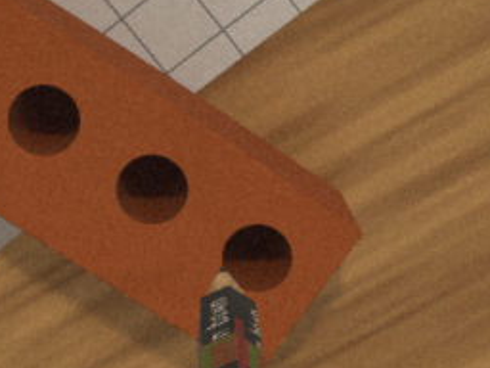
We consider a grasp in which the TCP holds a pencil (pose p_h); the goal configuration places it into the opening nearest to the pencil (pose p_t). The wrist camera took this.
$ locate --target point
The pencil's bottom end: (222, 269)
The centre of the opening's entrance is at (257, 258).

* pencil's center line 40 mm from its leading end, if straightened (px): (229, 347)
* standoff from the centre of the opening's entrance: 8.9 mm

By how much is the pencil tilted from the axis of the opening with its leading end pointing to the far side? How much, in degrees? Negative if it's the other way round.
0.0

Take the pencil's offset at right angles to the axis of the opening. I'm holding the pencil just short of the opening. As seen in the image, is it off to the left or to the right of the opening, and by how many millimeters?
To the left, 7.0 mm

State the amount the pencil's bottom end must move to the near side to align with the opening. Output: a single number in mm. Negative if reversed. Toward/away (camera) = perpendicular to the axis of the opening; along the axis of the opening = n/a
-1.6
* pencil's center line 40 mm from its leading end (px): (229, 347)
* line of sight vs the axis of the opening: 17.5°
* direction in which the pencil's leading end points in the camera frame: [0.00, -0.40, 0.91]
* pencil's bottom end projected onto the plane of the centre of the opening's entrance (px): (221, 256)
